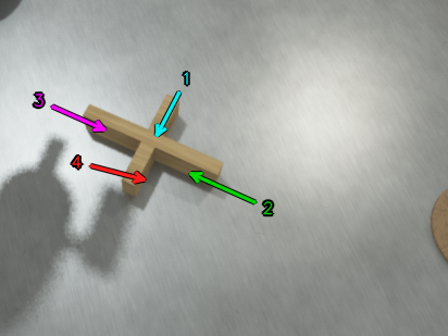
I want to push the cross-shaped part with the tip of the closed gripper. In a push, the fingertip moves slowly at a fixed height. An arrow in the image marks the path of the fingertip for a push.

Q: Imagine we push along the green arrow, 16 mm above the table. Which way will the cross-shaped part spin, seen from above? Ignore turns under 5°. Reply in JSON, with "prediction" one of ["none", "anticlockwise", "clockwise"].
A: {"prediction": "none"}
